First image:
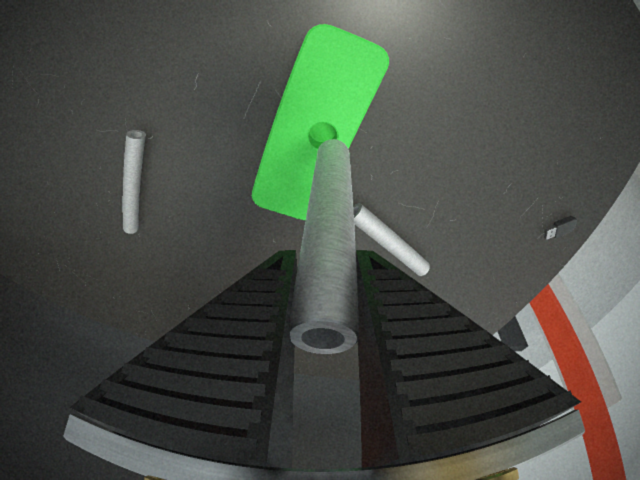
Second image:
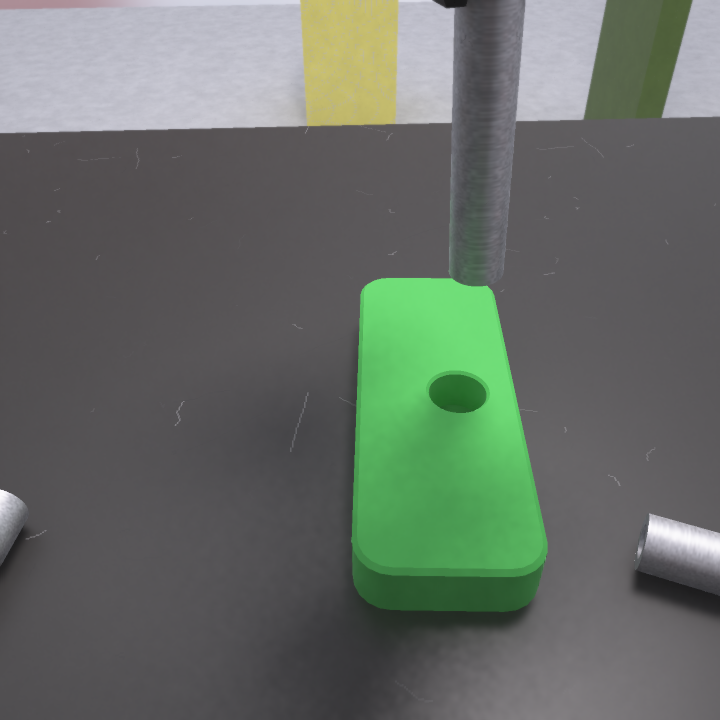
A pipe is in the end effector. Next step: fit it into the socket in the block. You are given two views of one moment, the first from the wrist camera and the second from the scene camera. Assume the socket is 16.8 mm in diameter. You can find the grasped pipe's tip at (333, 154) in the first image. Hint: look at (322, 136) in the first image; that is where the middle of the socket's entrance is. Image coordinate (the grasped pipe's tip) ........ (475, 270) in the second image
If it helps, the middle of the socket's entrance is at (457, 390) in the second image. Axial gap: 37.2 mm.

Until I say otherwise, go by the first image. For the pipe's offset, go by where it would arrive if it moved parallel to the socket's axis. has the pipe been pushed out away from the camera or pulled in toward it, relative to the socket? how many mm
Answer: pulled in toward the camera, 4 mm
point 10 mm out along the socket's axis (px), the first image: (322, 142)
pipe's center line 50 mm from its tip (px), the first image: (329, 219)
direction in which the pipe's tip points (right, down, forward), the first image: [0.06, -0.65, 0.76]
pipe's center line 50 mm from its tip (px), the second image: (485, 79)
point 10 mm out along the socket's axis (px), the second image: (460, 364)
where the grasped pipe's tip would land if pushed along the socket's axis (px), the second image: (463, 377)
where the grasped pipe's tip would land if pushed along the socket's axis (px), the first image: (330, 129)
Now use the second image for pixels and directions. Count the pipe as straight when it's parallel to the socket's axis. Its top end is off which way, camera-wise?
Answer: Toward the camera.
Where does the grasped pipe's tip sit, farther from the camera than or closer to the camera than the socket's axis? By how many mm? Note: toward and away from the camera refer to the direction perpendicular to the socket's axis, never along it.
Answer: farther, 6 mm
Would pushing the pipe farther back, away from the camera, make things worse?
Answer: Yes
